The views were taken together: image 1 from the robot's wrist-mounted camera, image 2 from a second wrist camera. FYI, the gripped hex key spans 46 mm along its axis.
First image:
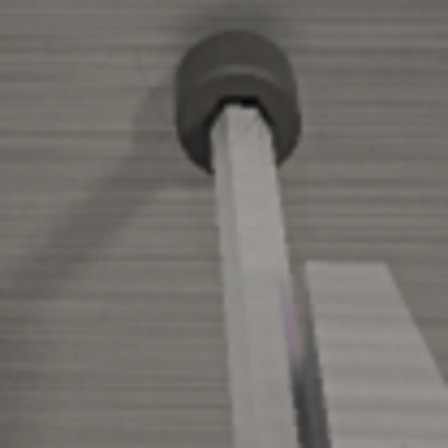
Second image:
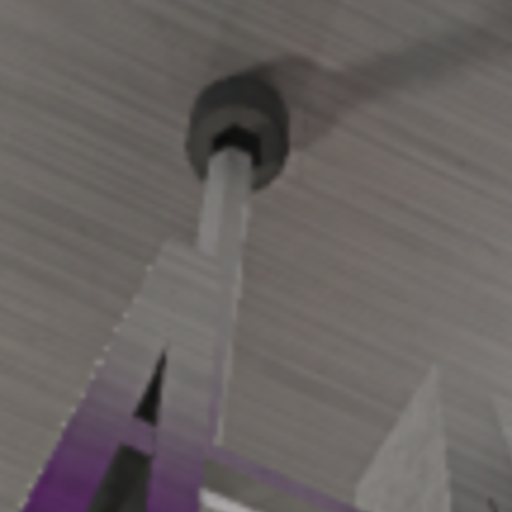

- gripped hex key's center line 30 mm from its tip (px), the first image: (267, 383)
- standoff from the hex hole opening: 0.2 cm
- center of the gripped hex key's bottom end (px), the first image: (240, 129)
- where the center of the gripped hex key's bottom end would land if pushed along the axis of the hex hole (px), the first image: (239, 116)

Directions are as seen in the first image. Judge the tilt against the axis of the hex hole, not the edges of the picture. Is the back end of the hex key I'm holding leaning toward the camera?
Yes.

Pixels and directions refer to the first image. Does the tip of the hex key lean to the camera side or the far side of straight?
It leans to the far side, by 2°.
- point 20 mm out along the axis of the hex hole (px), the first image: (254, 291)

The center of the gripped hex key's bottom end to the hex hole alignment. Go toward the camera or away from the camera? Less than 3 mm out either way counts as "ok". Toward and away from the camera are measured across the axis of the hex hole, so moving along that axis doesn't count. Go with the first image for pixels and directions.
ok

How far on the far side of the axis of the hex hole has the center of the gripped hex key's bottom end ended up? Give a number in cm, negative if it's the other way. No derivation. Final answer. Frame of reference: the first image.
-0.1
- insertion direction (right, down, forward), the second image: [0.01, -0.49, 0.87]
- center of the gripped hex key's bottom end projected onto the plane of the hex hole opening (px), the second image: (233, 156)
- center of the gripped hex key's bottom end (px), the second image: (232, 165)
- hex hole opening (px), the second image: (236, 149)

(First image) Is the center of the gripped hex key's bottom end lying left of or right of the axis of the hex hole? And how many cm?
0.0 cm
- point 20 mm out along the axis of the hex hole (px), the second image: (226, 257)
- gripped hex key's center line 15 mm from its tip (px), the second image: (219, 253)
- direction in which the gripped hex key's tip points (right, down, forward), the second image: [0.03, -0.52, 0.85]
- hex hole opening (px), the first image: (238, 125)

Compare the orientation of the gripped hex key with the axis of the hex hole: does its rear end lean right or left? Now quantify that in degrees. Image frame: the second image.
left, 1°
